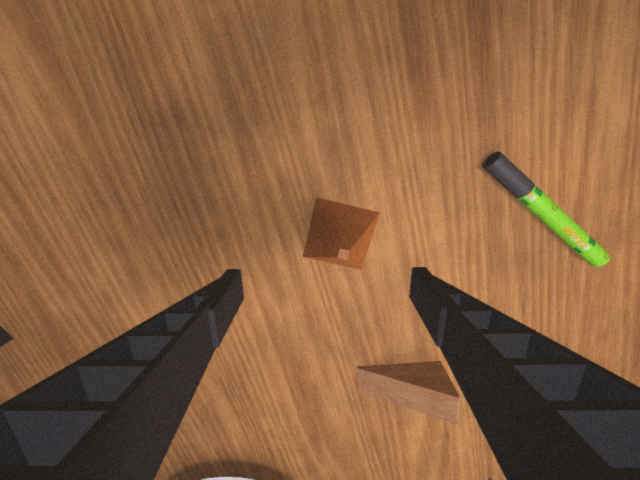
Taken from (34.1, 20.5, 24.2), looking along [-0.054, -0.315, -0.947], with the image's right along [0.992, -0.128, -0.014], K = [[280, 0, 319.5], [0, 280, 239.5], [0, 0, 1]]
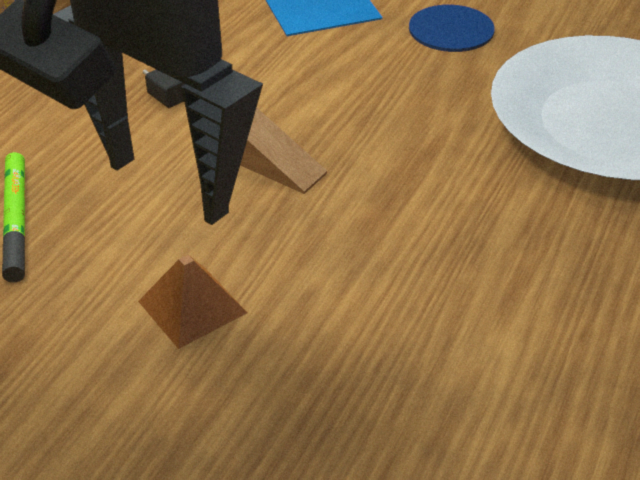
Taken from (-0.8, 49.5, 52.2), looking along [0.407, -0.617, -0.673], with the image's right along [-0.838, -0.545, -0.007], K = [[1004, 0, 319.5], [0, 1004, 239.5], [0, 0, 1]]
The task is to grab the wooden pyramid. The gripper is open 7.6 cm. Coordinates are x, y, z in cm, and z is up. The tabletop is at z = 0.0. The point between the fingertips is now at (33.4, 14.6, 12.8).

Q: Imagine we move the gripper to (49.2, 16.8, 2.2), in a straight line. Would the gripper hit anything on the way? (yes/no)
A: no

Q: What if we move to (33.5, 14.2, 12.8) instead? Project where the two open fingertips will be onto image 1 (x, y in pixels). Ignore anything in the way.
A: (246, 290) and (411, 289)

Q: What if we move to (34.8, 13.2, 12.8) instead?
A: (277, 307) and (440, 305)

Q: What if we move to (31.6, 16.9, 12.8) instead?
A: (191, 242) and (366, 239)

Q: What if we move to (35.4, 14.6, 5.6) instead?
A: (298, 232) and (408, 231)

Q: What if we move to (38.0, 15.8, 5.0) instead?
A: (334, 208) and (444, 207)

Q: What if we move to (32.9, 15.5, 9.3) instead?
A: (247, 242) and (382, 240)

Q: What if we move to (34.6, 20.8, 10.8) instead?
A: (251, 138) and (420, 134)

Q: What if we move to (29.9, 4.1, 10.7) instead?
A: (234, 418) and (350, 418)
